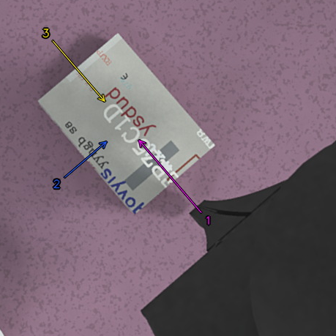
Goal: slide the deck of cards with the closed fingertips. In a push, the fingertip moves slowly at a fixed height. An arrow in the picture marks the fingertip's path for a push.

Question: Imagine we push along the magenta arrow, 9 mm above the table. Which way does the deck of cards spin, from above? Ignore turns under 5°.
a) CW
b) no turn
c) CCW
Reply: b
